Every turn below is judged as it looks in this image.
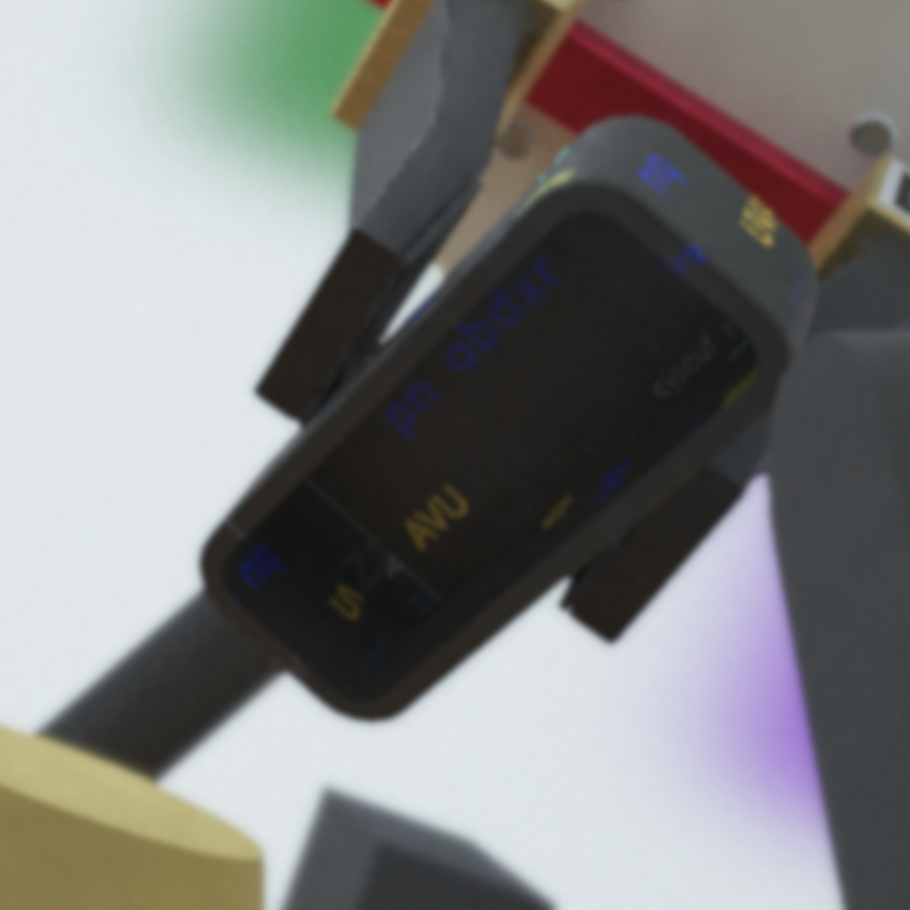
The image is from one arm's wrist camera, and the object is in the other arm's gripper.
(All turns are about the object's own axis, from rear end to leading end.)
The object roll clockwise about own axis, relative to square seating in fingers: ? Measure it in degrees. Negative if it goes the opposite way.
+9
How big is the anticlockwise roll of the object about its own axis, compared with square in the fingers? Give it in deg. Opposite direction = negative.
-9
